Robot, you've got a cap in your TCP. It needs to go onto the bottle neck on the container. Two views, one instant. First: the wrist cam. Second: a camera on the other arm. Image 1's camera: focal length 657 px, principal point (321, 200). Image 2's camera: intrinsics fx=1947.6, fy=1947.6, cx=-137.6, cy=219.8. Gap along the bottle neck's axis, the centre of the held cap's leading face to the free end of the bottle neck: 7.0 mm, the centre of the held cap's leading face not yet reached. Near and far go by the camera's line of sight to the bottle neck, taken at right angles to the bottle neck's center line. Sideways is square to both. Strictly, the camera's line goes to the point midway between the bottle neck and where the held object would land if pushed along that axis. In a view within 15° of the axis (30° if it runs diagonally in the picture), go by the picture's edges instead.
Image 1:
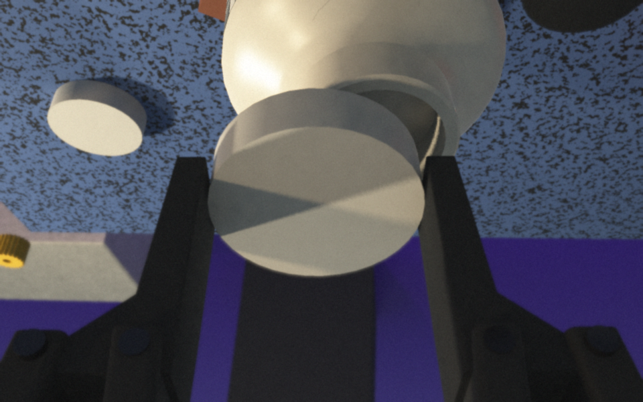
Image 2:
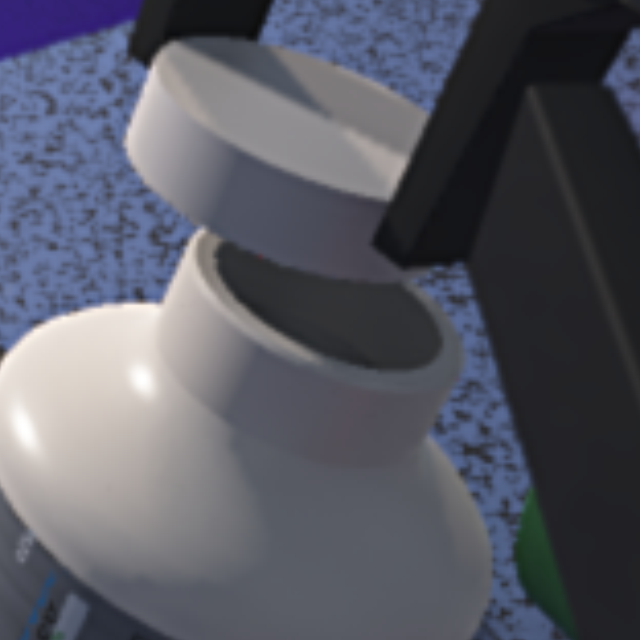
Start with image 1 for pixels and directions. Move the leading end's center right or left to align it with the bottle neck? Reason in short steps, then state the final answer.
Leading end at (316, 170), bottle neck at (375, 146)
Gap along the axis ≈ 7.0 mm
Pushed straight on, it lands at (315, 148)
Its miss has a component of 60.8 px left
Scale that way ≈ 4.59 px/mm
Offset = 60.8 / 4.59 = 13.2 mm
Answer: Right
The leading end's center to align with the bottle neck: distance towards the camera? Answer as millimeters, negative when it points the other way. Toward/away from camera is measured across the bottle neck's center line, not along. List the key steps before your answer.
Image 1: leading end at (316, 170), bottle neck at (375, 146)
Image 2: leading end at (282, 193), bottle neck at (328, 297)
Let g be the gap along the axis, d the offset away from image 1's camera, and s the offset to the right in image 1
s ≈ -13.2 mm
In image 1 it looks 2.9 mm out along the axis: 0.67 g + 0.74 d + 0.05 s = 2.9
In image 2 it looks 9.6 mm out along the axis: 0.9 g - 0.38 d - 0.21 s = 9.6
Solving: g = 7.0 mm, d = -1.5 mm
Answer: -1.5
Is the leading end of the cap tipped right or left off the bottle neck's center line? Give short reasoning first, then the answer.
Leading end at (316, 170)
10 mm back along its center line: (316, 204)
If it were straight, that would be at (318, 204)
The difference has a component of 1.8 px left
At about 4.99 px/mm, that's 1.8 / 4.99 = 0.4 mm
Its tail end leans asin(0.4 / 10) = 2° that way, so its leading end points right
Answer: Right
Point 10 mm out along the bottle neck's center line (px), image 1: (380, 178)
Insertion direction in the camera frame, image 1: [-0.04, -0.72, 0.69]
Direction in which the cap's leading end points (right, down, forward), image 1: [-0.01, -0.72, 0.69]
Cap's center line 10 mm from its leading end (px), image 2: (311, 125)
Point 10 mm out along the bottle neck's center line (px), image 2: (360, 231)
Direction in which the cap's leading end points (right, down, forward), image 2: [-0.27, 0.85, 0.46]
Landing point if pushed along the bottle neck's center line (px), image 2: (261, 237)
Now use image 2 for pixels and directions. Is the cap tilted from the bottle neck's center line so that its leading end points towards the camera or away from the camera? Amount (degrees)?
Towards, 1 deg
